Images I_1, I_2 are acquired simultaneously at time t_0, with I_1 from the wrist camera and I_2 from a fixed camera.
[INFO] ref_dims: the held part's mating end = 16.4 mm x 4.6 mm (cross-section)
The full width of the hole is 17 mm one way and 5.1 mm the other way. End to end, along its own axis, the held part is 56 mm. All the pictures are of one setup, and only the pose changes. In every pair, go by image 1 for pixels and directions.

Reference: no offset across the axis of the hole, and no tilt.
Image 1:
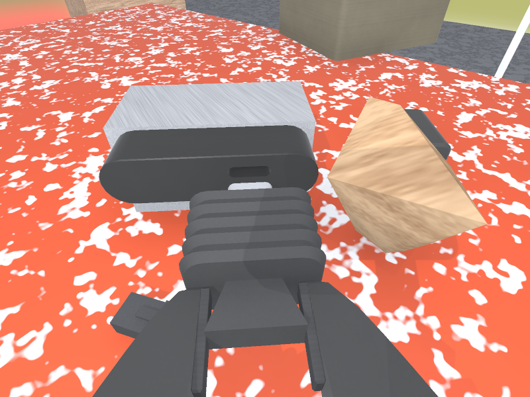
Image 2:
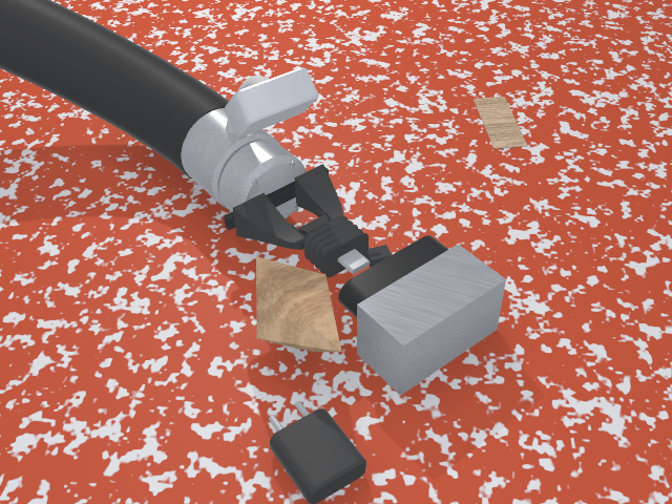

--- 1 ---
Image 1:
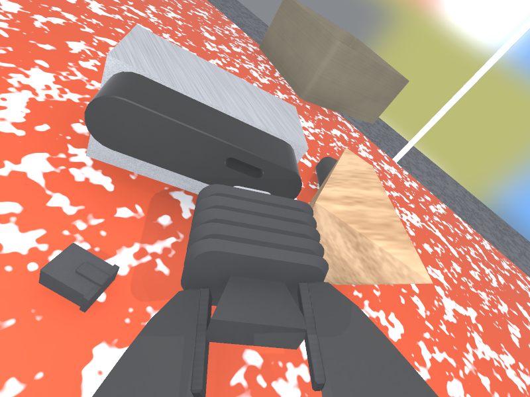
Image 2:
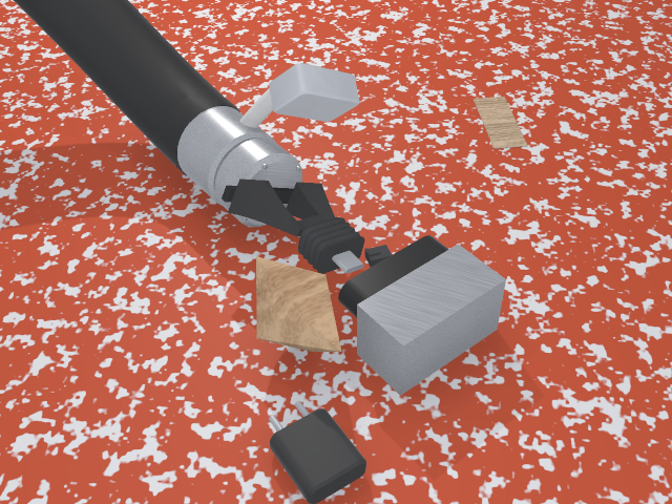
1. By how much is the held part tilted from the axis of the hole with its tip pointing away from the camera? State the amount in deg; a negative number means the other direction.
+4
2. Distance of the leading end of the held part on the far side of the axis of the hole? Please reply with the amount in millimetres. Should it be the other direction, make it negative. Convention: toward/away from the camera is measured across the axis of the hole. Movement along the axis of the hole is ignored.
+2.8
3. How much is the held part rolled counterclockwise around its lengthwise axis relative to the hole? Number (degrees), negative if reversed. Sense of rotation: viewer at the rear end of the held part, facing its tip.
+12
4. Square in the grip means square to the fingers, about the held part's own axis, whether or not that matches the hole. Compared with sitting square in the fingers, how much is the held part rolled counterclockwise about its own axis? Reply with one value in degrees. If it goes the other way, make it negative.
-17
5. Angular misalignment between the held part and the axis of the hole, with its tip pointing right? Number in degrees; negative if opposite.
0
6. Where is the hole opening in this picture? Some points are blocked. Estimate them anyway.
x=244, y=168
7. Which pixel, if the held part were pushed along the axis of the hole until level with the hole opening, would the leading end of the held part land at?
x=250, y=173
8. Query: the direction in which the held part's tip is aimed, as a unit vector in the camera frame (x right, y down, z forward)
[-0.06, -0.62, 0.79]

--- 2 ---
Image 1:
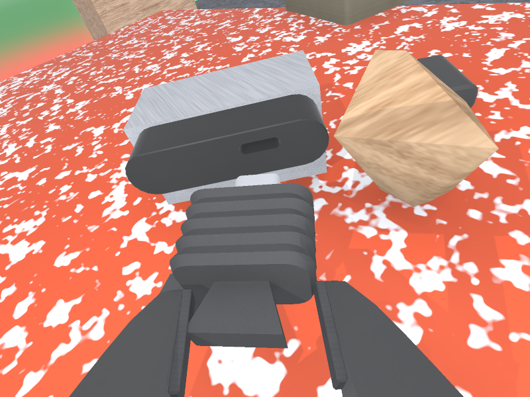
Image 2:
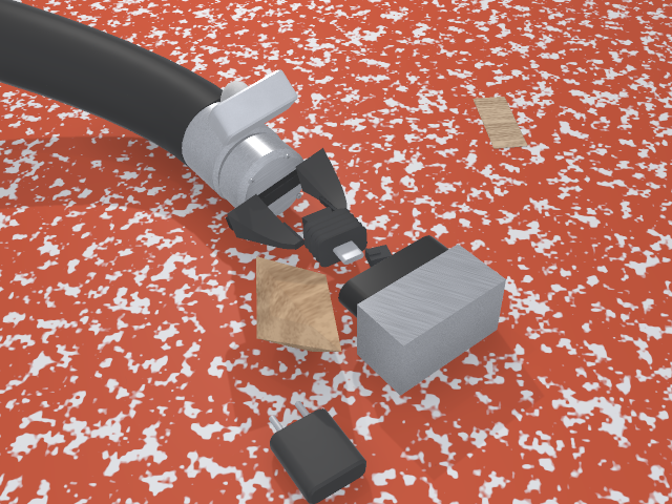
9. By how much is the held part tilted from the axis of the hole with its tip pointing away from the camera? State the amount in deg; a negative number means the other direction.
-4
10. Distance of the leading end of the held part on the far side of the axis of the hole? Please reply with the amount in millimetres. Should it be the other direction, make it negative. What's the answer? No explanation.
+0.9
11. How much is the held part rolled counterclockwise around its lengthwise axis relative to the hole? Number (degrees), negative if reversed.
-2
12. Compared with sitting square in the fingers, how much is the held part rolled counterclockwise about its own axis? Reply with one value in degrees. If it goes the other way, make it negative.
+10
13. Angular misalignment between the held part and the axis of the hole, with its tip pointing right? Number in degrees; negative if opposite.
+9
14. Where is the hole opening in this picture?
x=259, y=145
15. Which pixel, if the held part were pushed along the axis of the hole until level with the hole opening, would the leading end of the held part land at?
x=255, y=148
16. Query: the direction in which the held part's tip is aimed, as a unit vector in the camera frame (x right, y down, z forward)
[0.08, -0.74, 0.67]

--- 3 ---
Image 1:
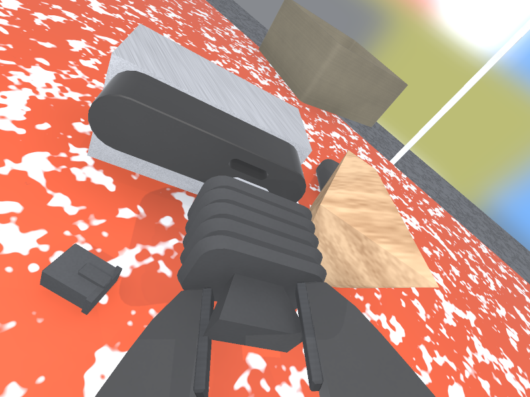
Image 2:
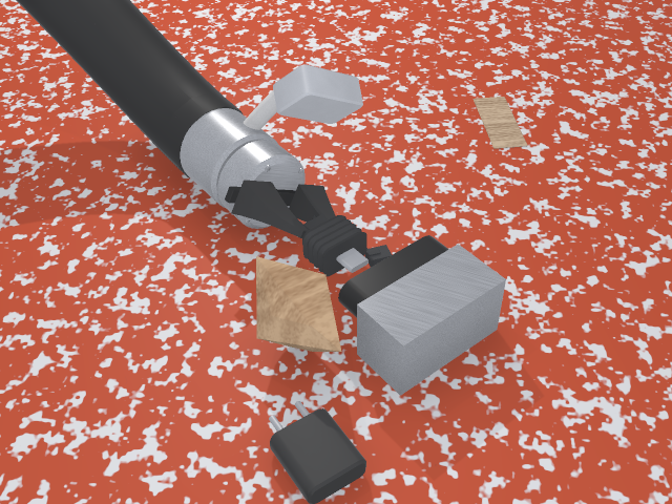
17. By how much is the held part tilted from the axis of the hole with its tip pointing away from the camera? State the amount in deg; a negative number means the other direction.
0
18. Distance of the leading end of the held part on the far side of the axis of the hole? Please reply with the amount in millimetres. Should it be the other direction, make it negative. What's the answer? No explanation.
0.0
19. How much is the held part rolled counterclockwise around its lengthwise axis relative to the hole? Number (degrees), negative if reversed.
0
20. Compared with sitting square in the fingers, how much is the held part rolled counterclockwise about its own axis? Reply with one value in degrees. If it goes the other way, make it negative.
-30
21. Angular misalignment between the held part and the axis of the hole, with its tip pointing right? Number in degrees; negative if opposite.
0
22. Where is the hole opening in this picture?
x=248, y=169
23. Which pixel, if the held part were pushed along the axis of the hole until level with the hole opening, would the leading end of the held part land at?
x=248, y=169
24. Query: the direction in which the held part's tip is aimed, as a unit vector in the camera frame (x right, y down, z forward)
[-0.07, -0.67, 0.74]

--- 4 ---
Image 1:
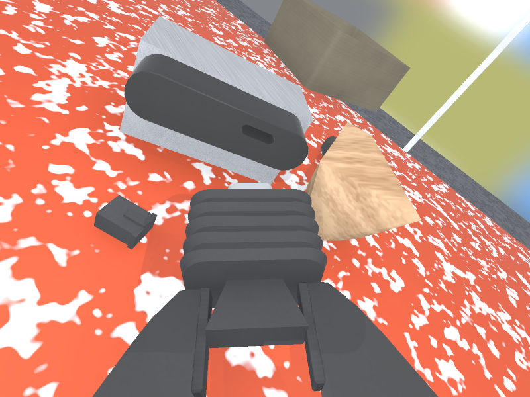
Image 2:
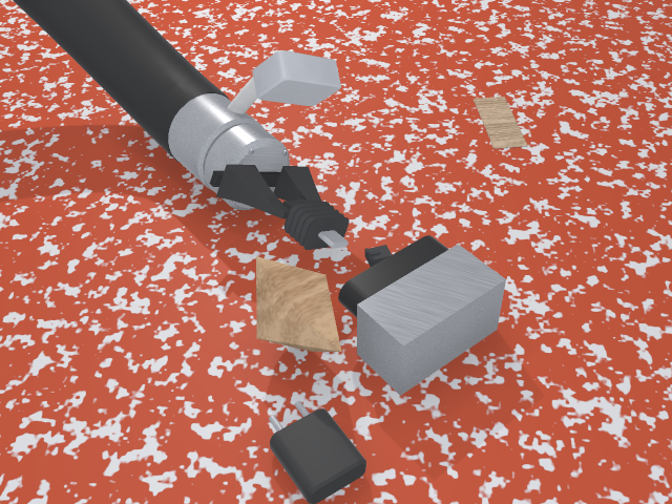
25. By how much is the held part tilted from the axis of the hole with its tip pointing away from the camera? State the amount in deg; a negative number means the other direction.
0
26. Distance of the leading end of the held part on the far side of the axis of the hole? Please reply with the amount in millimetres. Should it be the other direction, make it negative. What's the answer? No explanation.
-0.4
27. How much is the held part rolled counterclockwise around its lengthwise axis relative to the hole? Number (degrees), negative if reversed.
+24
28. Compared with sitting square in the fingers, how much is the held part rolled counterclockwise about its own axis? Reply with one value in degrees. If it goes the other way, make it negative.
-3
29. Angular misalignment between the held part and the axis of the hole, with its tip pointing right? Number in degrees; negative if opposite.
0
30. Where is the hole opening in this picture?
x=258, y=134
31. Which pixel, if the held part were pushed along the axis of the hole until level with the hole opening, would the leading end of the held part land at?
x=247, y=134
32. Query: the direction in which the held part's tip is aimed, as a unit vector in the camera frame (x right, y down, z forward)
[-0.07, -0.67, 0.74]
